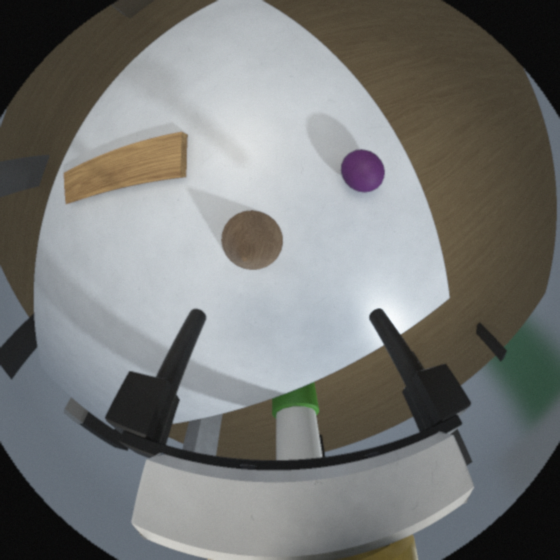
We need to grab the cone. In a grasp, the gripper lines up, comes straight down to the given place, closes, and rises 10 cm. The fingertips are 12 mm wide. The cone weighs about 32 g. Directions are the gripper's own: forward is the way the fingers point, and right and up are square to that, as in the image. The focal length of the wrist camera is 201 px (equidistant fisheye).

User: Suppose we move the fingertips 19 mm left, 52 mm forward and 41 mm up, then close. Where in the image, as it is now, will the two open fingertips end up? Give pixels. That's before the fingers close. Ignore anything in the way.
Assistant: [197, 234] and [331, 234]

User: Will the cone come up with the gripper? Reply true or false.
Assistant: false
